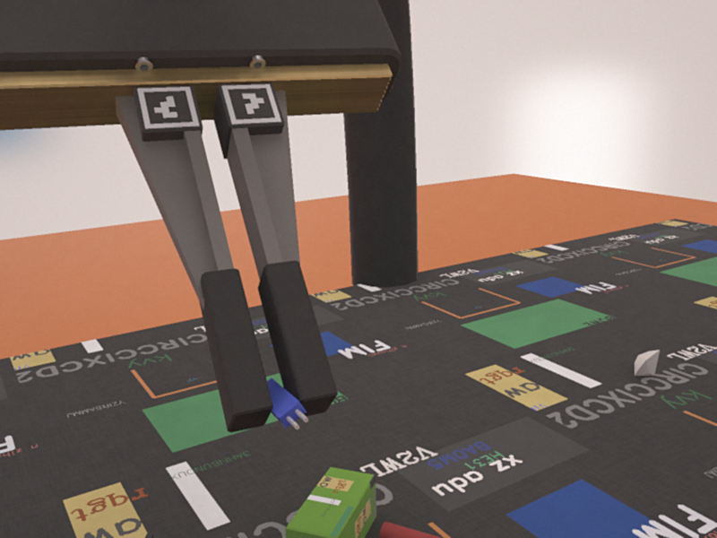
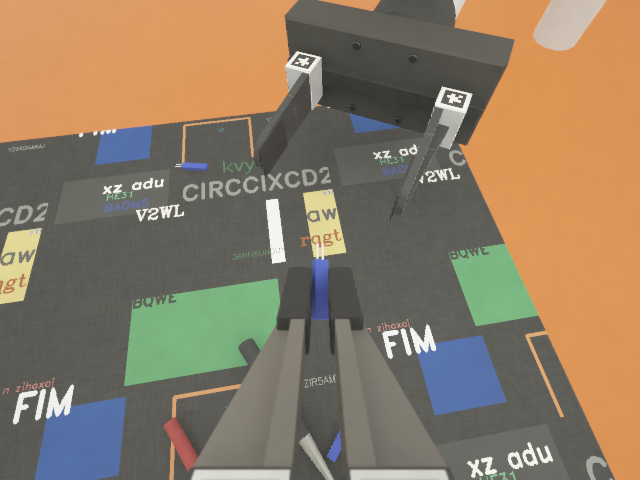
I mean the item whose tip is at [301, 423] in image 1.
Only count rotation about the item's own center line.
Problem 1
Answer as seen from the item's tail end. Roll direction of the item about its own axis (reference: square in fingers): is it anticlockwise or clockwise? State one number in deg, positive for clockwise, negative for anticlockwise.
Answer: +28

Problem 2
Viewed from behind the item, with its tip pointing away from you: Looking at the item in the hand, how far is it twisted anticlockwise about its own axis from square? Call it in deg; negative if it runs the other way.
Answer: -28

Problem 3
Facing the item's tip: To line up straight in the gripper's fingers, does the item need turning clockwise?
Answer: yes

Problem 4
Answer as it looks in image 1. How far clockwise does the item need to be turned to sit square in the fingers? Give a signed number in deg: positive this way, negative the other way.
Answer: +28
